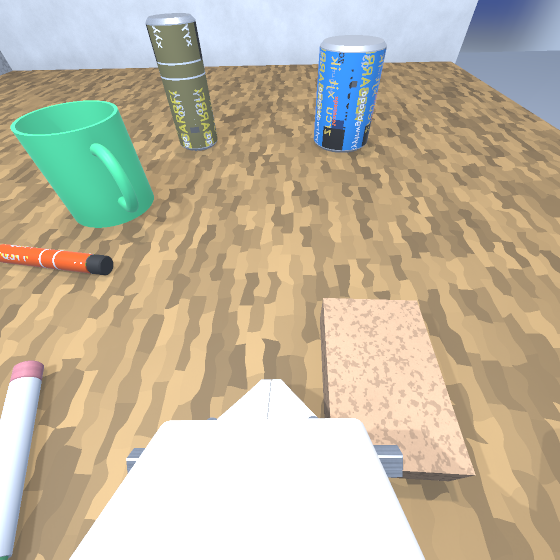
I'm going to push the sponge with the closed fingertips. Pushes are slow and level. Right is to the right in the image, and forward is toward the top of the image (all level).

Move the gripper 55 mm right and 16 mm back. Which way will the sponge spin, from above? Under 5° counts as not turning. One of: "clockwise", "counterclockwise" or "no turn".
counterclockwise

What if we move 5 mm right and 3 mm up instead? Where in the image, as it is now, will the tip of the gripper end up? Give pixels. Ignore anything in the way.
(280, 380)
